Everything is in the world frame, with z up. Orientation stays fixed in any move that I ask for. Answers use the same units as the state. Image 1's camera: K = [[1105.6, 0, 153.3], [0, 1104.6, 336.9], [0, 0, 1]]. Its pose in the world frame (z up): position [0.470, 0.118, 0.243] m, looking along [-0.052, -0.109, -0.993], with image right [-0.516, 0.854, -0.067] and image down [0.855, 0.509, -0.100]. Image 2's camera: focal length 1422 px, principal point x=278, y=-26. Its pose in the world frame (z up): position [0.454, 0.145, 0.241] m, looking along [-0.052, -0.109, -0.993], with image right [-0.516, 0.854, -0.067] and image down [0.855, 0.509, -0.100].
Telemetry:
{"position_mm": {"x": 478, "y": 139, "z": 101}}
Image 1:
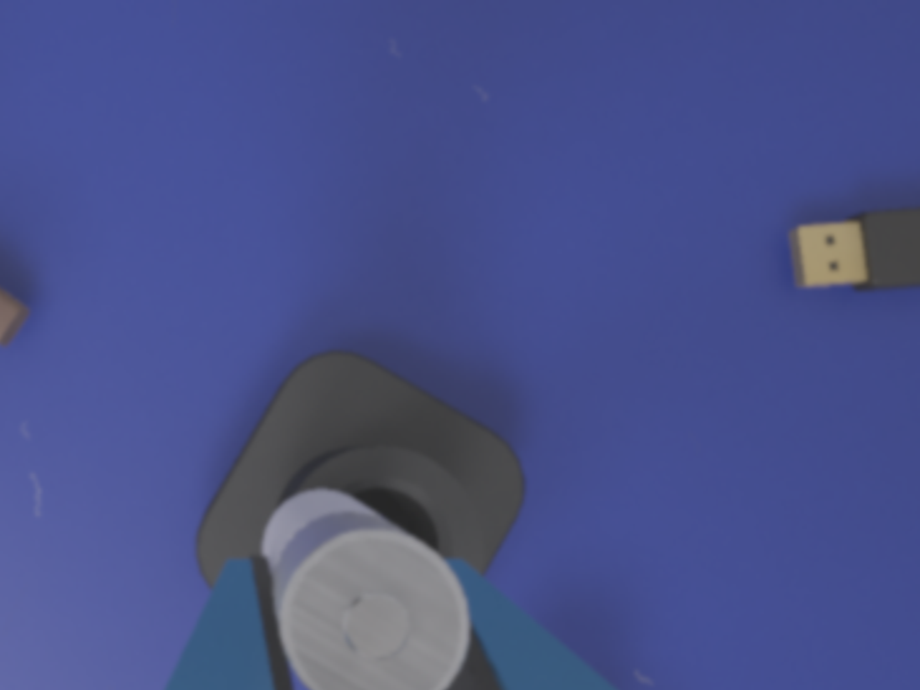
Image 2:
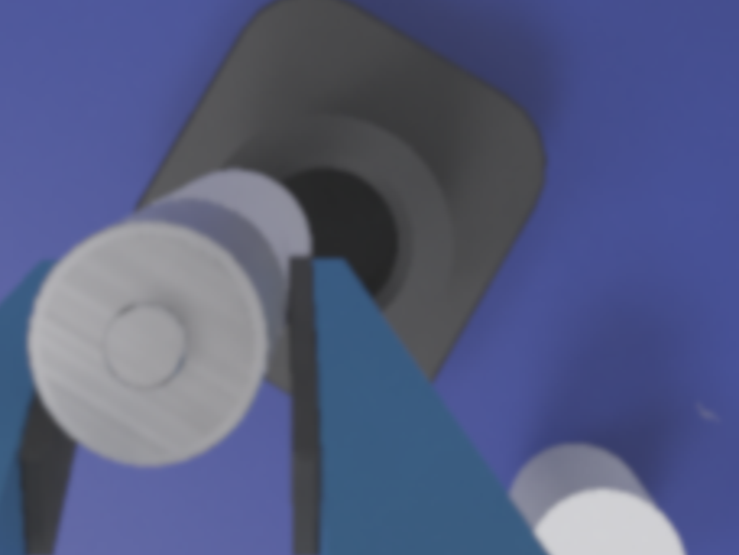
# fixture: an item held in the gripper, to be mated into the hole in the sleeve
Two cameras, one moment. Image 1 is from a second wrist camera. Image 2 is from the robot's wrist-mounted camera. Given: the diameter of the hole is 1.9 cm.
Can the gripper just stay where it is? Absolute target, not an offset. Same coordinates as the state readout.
{"x": 478, "y": 139, "z": 101}
